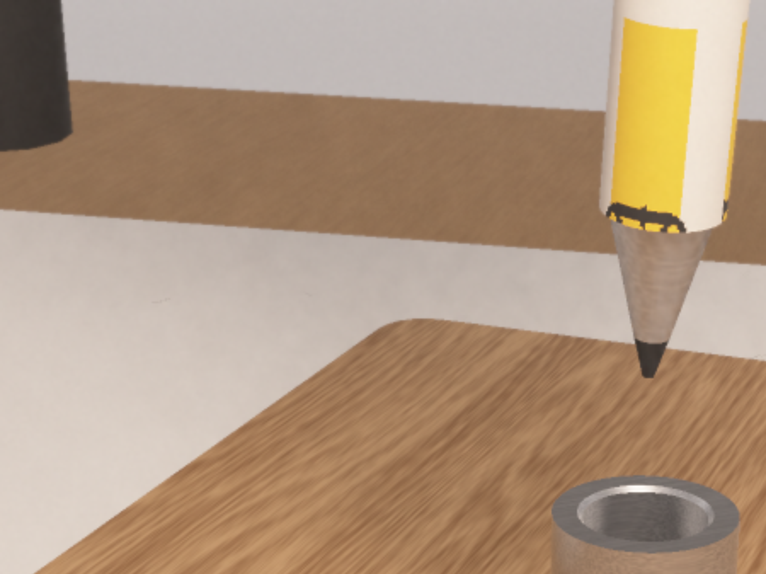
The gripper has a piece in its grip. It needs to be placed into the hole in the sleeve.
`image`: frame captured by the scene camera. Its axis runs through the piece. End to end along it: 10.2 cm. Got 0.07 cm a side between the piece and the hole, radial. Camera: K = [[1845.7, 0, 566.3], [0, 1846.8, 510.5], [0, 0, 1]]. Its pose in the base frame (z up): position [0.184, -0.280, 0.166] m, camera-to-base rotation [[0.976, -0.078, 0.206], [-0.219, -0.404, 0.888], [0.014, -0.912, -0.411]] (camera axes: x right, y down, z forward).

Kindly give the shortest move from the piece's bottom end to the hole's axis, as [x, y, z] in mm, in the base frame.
[0.7, 1.4, 0.0]
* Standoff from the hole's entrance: 22.3 mm
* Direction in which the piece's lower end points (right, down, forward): [-0.06, 0.87, 0.49]
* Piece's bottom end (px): (648, 375)
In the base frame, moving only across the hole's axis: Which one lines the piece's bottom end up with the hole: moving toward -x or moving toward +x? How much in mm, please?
+x, 0.7 mm
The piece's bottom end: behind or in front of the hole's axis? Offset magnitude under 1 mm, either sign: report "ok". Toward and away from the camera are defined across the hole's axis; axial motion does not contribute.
In front
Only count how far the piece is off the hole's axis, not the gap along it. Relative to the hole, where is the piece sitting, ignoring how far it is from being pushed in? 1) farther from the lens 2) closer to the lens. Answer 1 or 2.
2
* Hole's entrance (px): (645, 512)
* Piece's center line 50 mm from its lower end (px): (678, 30)
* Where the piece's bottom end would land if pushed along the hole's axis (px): (643, 516)
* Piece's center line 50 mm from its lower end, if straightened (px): (660, 21)
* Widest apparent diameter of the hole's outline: 126 px
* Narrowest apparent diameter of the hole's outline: 52 px
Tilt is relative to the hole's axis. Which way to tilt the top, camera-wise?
Away from the camera.
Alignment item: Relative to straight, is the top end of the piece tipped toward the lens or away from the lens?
The top end is tipped 5° toward the lens.
